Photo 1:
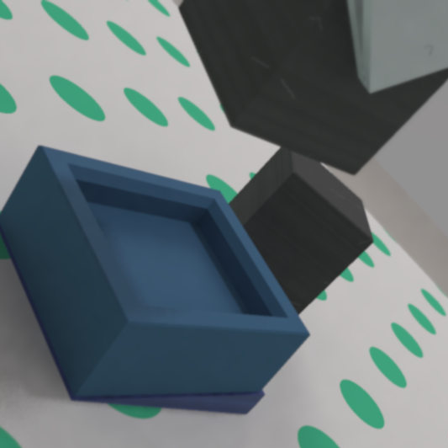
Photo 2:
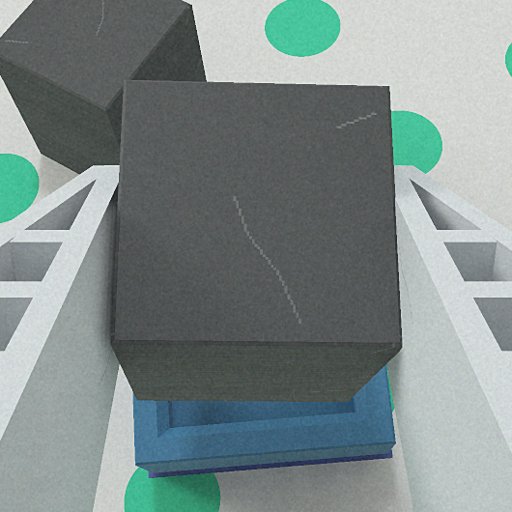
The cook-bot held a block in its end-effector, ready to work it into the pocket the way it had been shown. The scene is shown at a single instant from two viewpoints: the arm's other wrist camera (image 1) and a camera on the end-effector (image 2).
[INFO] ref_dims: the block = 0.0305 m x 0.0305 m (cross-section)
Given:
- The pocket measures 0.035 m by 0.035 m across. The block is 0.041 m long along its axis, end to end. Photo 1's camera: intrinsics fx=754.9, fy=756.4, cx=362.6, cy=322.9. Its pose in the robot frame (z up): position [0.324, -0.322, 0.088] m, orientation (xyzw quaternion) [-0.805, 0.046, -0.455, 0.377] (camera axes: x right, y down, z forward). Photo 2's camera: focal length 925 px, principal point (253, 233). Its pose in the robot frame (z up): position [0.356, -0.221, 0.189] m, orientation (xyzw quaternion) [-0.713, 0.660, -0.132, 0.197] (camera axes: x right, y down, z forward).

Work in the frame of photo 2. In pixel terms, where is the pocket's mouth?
(254, 326)
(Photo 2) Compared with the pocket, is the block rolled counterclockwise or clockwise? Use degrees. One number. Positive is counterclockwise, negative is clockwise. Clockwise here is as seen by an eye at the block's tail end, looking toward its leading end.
-4
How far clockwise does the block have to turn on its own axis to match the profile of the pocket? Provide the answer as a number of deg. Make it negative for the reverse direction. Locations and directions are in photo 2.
-4
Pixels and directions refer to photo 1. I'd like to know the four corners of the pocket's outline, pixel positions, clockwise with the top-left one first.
(79, 171), (211, 202), (278, 310), (144, 298)
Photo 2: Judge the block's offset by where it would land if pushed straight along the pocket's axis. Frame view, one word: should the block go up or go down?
up
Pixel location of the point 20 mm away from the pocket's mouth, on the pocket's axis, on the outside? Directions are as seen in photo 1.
(233, 172)
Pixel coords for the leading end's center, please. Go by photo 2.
(243, 299)
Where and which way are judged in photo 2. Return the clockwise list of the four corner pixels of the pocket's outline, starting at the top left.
(159, 247), (336, 230), (356, 410), (167, 426)
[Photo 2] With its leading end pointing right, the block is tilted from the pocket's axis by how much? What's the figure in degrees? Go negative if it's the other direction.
-6
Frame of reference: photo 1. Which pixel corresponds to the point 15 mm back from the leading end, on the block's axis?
(319, 34)
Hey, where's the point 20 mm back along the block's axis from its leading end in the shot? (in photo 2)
(249, 261)
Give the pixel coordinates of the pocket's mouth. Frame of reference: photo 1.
(182, 243)
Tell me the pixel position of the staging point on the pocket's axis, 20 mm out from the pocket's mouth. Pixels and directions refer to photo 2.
(247, 300)
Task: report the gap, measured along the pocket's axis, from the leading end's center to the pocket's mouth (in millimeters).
37.7
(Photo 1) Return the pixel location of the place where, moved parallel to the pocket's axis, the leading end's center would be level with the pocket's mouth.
(165, 241)
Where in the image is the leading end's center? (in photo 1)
(268, 96)
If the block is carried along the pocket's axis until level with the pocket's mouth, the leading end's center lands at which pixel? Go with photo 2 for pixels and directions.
(257, 349)
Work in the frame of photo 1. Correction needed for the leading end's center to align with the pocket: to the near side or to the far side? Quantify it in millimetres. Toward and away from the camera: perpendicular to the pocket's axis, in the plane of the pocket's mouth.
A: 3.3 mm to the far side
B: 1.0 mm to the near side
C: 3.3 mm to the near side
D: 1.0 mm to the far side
A
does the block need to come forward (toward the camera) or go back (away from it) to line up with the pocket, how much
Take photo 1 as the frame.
back, 3.3 mm
